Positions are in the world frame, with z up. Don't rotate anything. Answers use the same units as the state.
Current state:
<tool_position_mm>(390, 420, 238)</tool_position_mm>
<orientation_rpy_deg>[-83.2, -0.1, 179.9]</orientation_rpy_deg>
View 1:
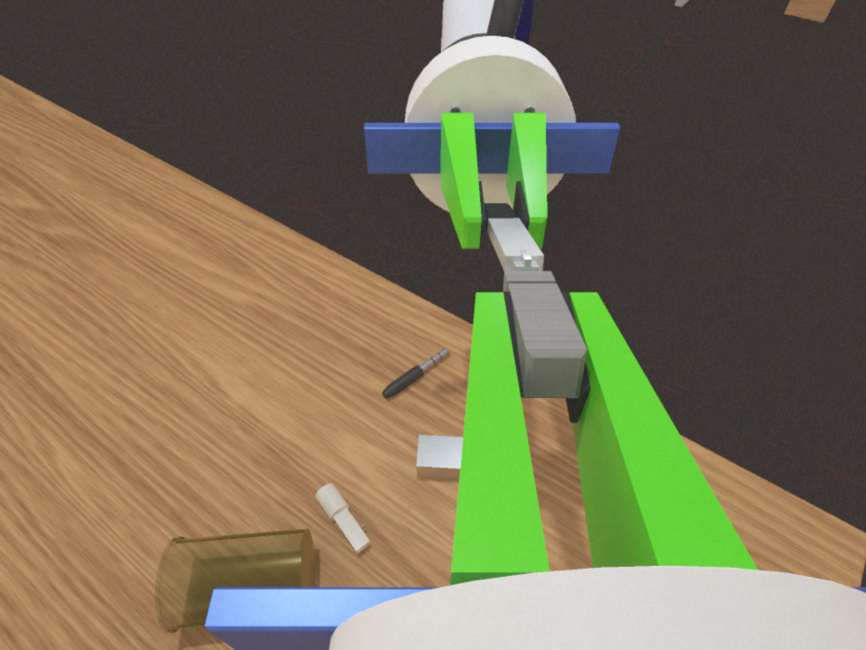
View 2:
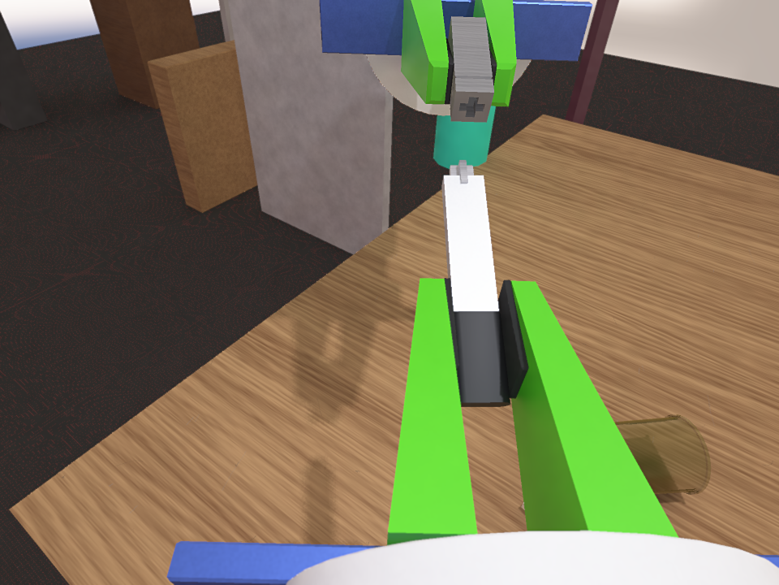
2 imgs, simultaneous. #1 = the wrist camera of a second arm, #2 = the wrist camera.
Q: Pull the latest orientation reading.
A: [-83.2, -0.1, 179.9]
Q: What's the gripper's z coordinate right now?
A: 238 mm
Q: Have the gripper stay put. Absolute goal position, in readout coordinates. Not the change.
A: (390, 420, 238)
